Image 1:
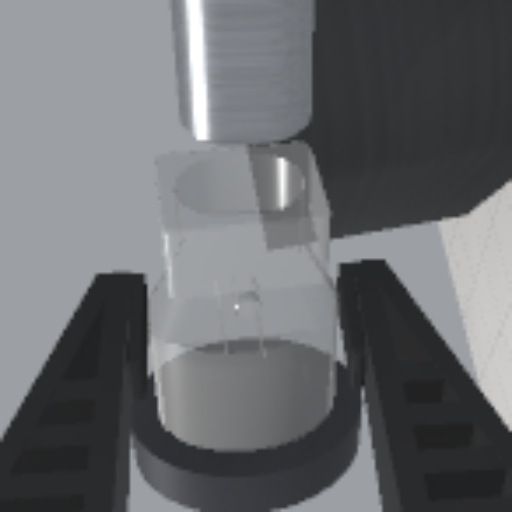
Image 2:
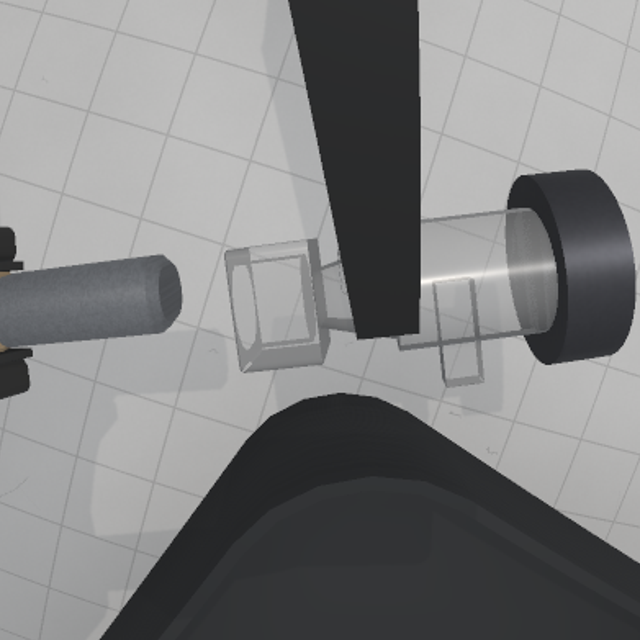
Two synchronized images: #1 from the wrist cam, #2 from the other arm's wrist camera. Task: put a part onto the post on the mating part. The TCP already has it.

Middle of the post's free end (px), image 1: [246, 124]
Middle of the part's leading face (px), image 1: [239, 183]
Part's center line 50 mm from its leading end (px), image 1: [247, 426]
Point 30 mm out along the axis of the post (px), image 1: [251, 298]
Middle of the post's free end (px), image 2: [171, 291]
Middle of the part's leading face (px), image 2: [245, 304]
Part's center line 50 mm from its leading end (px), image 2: [567, 265]
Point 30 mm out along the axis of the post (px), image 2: [362, 270]
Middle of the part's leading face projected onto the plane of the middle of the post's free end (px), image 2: [172, 312]
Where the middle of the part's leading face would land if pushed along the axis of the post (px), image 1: [237, 110]
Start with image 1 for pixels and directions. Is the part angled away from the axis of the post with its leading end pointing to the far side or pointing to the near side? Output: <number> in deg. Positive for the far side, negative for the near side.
1
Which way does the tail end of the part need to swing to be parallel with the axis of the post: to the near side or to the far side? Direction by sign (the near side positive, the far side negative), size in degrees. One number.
-1
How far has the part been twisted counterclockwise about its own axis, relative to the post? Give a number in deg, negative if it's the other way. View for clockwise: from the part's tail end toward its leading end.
-5
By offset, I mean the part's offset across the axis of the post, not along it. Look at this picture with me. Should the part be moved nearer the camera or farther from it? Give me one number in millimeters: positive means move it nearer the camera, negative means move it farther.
+3.1 mm
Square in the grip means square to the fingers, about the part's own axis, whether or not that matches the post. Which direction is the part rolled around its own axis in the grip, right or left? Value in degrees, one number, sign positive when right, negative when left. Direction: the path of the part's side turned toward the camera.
5
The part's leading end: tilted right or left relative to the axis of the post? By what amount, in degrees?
0 degrees
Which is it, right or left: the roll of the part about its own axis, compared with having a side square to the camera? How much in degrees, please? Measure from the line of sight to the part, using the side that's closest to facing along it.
Right, 6 degrees
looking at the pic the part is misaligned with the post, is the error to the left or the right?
to the left
